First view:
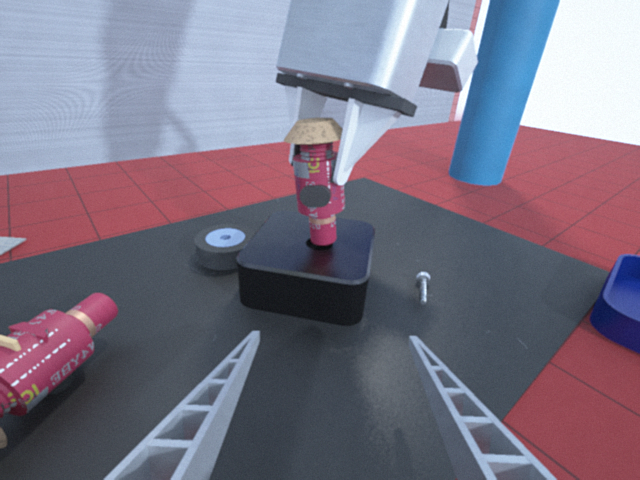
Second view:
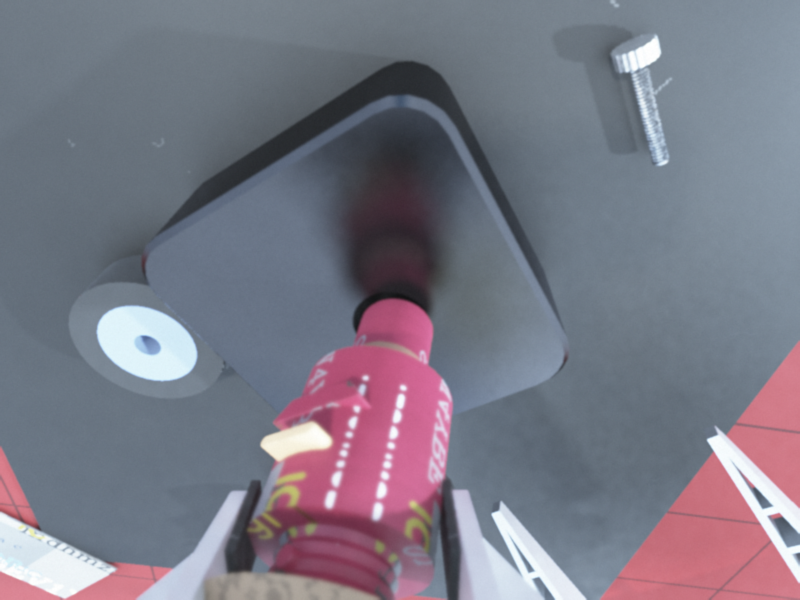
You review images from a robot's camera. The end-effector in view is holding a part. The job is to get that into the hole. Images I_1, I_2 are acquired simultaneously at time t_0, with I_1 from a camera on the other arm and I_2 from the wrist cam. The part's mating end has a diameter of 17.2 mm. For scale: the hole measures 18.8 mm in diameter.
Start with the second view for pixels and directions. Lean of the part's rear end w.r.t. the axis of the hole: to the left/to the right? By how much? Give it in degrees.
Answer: 6.6° left

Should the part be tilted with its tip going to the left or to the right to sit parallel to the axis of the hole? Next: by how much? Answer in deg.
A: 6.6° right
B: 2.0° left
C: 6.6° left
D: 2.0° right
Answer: C

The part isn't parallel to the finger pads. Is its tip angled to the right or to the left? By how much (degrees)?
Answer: 9.8° right

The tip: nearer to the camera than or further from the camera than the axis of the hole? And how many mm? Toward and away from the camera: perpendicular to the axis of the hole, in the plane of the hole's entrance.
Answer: 2.0 mm nearer

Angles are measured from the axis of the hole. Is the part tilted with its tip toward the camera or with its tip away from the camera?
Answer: It's tilted 3.9° with its tip toward the camera.
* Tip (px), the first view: (323, 239)
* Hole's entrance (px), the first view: (319, 243)
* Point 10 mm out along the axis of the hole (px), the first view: (320, 230)
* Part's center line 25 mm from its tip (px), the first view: (321, 204)
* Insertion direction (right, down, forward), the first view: [-0.05, 0.87, 0.48]
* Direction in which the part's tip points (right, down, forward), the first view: [0.08, 0.89, 0.45]
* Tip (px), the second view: (397, 325)
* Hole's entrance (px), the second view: (390, 323)
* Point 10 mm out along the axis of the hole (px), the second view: (387, 349)
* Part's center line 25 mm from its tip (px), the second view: (377, 406)
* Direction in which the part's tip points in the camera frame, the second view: [0.16, -0.62, 0.77]
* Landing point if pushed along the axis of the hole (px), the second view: (398, 317)
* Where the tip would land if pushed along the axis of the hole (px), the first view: (323, 243)

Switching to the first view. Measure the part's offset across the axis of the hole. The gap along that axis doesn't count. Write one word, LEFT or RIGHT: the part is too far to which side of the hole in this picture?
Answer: RIGHT

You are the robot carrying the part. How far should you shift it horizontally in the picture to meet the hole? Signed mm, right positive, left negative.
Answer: -2.7 mm
